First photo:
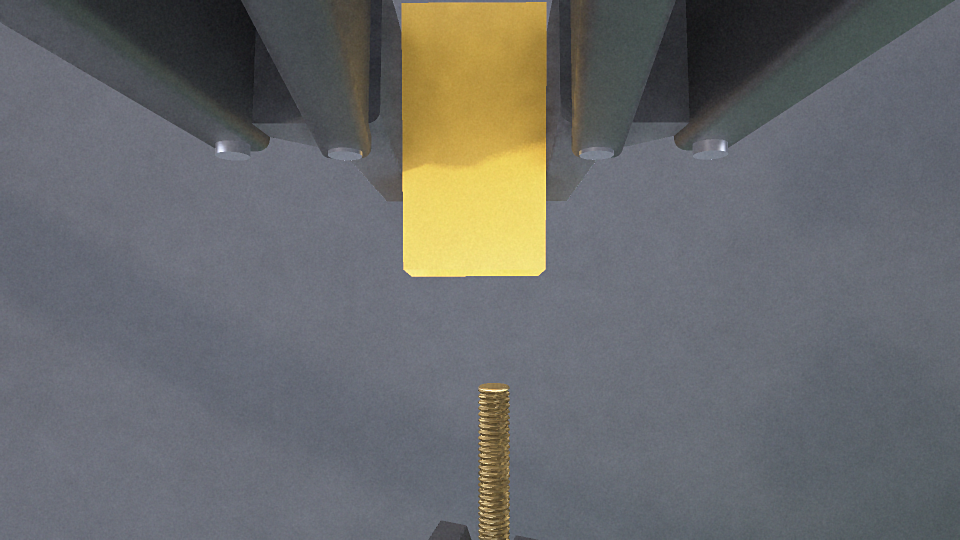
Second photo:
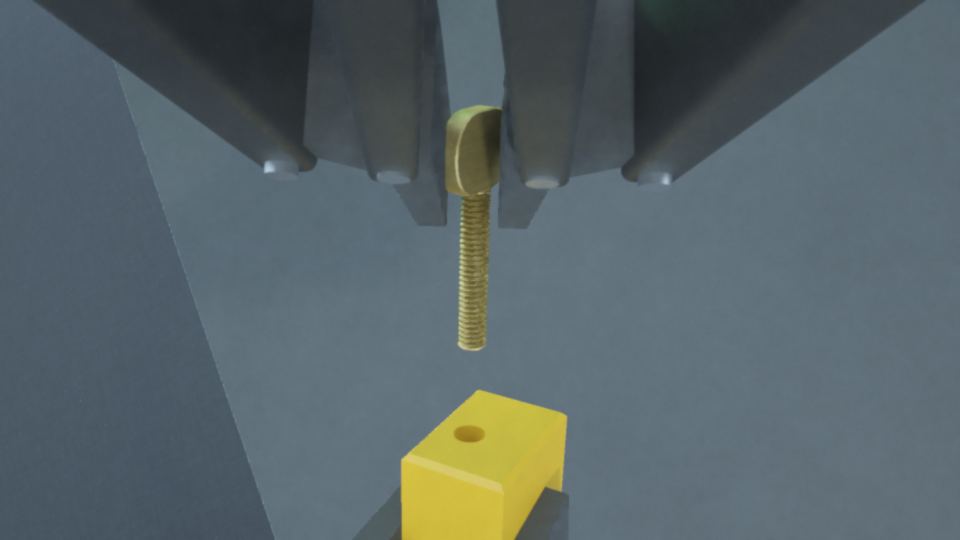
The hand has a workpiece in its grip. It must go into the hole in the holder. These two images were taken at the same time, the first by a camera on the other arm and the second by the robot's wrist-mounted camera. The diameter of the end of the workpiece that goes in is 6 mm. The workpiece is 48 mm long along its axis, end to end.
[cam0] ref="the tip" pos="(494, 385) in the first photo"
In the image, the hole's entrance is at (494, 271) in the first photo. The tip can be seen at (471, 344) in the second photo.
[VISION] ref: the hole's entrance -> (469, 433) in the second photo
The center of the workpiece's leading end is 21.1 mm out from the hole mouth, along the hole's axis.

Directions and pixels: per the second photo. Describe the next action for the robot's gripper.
It's lined up and straight, so push it straight in.
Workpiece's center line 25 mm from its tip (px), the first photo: (494, 518)
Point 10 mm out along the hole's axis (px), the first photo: (494, 325)
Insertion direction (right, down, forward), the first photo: [0.00, -1.00, -0.06]
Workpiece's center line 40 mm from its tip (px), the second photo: (477, 152)
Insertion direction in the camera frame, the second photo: [-0.03, 0.94, 0.34]
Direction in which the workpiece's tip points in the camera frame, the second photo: [-0.03, 0.94, 0.34]
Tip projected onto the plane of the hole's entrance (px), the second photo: (469, 433)
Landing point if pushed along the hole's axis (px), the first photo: (494, 271)
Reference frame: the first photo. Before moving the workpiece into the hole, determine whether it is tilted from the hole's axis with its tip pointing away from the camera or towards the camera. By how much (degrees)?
0°
